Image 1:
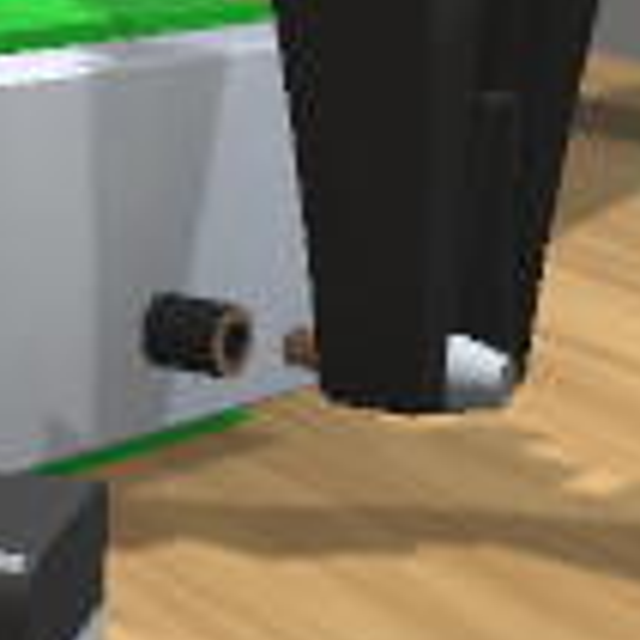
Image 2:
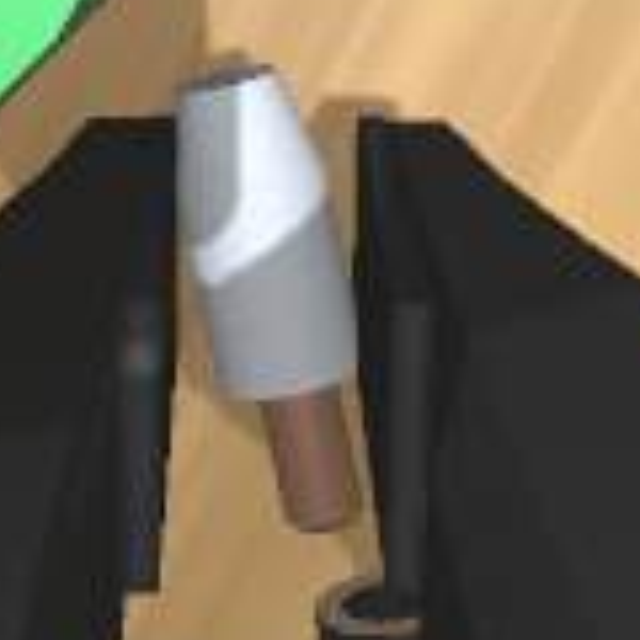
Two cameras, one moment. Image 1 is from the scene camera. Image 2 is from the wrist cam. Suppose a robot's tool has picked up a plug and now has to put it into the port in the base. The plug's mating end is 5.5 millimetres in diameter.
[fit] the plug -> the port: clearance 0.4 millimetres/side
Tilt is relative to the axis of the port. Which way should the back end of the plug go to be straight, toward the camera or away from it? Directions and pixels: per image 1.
Toward the camera, by 6.9°.

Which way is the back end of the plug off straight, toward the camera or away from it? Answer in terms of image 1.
Away from the camera, by 6.9°.

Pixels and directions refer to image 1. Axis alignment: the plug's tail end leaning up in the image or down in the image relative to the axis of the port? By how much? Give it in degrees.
down, 0.4°

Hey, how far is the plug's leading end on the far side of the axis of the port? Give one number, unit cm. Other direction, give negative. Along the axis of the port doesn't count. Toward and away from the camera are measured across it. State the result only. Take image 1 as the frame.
0.35

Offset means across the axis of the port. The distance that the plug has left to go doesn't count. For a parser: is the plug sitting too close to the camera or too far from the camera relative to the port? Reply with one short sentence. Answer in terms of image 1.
It is too far from the camera.
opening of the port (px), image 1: [234, 341]
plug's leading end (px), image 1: [288, 345]
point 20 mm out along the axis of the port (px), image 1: [361, 363]
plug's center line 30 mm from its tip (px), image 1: [493, 381]
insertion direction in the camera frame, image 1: [-0.82, -0.23, 0.52]
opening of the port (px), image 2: [386, 603]
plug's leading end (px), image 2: [327, 522]
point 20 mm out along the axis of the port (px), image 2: [360, 329]
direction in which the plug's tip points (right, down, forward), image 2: [0.22, 0.96, 0.17]
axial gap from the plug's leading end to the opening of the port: 0.63 cm
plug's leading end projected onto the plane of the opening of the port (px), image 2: [335, 607]
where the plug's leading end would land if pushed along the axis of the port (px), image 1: [248, 338]

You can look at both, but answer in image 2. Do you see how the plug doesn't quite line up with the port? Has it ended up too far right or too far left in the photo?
It's ended up too far left.

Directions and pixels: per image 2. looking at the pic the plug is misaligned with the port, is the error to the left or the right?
to the left

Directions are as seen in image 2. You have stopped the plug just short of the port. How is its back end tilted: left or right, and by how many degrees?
Left, 6.7°
